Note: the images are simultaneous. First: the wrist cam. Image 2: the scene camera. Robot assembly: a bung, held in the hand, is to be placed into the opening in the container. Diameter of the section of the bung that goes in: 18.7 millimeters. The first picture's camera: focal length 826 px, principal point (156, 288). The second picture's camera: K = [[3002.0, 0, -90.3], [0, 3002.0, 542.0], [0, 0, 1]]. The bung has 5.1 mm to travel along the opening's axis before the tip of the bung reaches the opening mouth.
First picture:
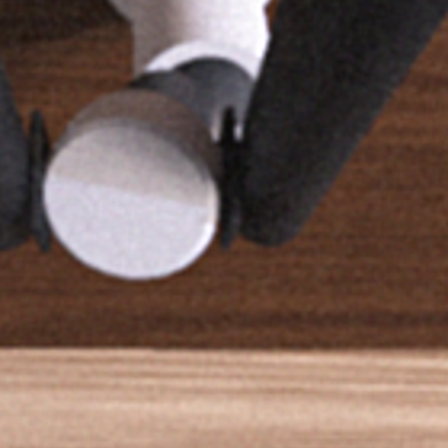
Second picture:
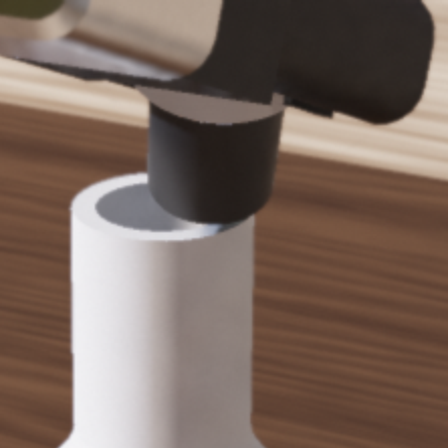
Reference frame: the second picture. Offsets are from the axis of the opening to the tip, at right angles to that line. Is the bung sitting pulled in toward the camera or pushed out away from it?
Pulled in toward the camera, 4 mm.
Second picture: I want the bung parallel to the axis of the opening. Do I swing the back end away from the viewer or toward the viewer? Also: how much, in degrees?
22° away
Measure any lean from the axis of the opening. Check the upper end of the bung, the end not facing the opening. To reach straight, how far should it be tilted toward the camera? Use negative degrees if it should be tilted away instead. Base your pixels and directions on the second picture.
-22°
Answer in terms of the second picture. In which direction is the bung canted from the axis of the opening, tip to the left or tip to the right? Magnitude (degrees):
3° left
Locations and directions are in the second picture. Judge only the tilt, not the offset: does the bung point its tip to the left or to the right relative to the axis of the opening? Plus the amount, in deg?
3° left
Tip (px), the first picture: (165, 116)
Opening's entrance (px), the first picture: (205, 99)
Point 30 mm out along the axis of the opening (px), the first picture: (217, 221)
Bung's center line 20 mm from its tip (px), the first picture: (144, 163)
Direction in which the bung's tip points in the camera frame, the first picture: [0.18, -0.55, 0.82]
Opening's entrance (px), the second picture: (162, 206)
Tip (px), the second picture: (210, 181)
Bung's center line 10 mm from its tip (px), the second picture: (214, 127)
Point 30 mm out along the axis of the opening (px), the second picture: (163, 1)
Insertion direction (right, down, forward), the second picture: [0.04, 0.88, 0.47]
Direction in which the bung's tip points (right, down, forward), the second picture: [0.02, 0.64, 0.77]
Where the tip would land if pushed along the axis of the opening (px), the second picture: (210, 215)
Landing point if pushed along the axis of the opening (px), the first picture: (164, 98)
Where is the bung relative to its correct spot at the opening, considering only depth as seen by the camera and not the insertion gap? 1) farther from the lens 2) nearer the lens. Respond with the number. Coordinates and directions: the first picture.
2
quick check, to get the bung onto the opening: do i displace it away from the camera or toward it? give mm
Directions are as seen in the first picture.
away from the camera, 1 mm
